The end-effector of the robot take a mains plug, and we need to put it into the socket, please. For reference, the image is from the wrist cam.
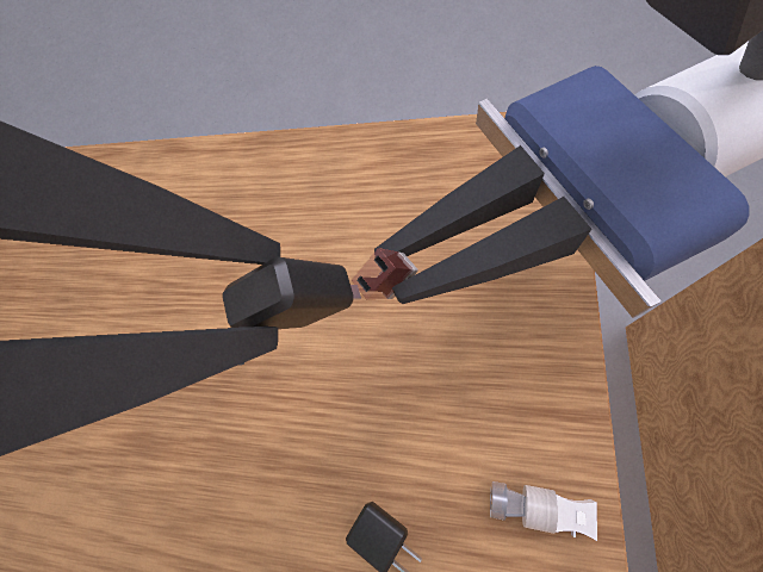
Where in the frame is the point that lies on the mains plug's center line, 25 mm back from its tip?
(308, 296)
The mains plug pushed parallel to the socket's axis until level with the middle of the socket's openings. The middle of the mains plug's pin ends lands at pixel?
(354, 297)
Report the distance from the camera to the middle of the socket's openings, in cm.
17.2 cm
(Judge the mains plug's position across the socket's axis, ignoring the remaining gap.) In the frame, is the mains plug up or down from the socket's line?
It's down from the line in the frame.
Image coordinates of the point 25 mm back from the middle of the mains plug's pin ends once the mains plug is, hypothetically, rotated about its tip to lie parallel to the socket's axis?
(308, 297)
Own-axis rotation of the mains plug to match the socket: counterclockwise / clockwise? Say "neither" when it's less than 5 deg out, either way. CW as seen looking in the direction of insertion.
counterclockwise
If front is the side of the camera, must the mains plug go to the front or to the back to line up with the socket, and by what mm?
To the front, 8.9 mm.
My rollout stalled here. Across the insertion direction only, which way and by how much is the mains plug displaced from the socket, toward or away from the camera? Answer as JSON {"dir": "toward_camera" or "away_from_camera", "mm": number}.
{"dir": "away_from_camera", "mm": 8.9}
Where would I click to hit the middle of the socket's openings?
(372, 274)
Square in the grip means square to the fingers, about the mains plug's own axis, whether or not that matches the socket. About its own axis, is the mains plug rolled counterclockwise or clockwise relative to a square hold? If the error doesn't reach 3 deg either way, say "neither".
counterclockwise
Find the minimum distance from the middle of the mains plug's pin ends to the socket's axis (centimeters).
1.40
